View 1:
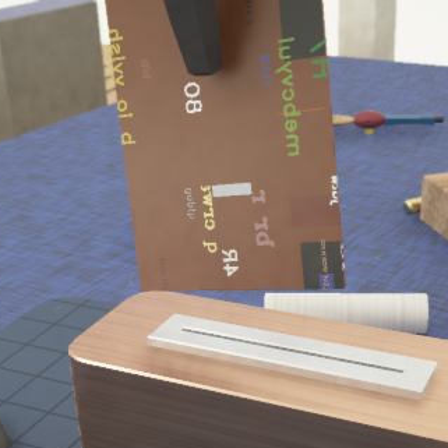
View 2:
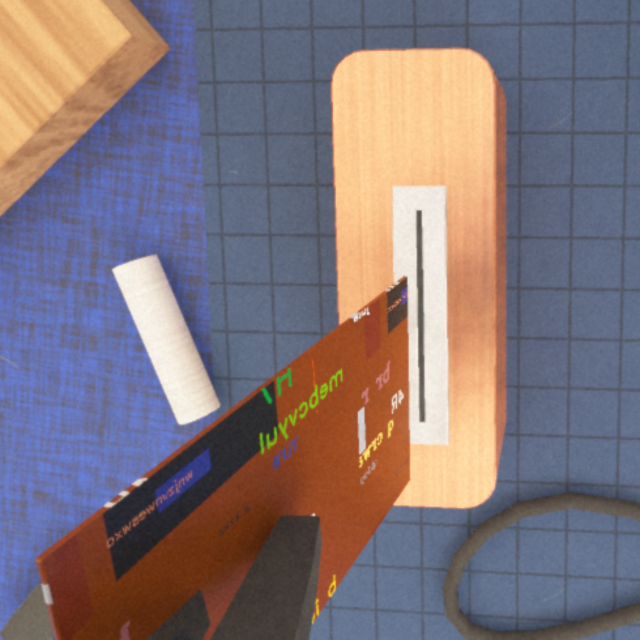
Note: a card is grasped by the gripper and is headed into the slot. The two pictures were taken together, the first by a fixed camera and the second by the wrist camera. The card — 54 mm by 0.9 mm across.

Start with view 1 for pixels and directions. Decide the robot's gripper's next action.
Tilt the card's rear end 4 degrees to the right and 16 degrees nearer to the camera, pivoting on its tip. Twist it 4 degrees anticlockwise, as seen from its rear end. Move the card 11.2 mm to the right and 5.8 mm nearer to the camera. Then slide it straight in.
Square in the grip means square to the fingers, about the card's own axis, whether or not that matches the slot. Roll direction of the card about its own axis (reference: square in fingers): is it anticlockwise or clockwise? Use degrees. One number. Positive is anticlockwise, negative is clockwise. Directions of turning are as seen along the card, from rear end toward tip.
-2
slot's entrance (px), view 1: (287, 348)
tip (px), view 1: (237, 289)
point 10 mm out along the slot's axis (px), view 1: (286, 309)
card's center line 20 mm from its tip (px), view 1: (227, 202)
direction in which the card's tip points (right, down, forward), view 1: [0.10, 0.97, 0.20]
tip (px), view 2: (407, 383)
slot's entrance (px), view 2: (420, 318)
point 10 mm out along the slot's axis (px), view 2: (411, 328)
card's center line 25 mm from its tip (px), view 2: (354, 443)
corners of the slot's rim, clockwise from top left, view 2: (415, 213), (421, 213), (424, 420), (418, 420)
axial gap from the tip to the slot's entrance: 12.3 mm
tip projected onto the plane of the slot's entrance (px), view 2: (418, 367)
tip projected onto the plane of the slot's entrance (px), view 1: (238, 337)
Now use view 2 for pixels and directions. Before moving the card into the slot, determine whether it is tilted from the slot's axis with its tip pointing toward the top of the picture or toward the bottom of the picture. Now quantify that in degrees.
10 degrees up
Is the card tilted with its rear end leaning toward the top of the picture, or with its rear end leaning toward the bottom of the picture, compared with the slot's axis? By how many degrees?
10 degrees down
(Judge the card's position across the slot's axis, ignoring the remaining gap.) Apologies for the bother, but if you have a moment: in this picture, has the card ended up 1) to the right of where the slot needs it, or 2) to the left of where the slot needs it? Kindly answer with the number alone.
2
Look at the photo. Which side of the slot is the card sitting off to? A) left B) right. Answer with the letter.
A
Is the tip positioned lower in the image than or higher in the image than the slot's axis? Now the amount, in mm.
12.6 mm lower
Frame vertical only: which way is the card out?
Toward the bottom
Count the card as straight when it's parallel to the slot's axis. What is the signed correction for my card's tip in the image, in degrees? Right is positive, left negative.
-13°
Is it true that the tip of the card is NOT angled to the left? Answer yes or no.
yes
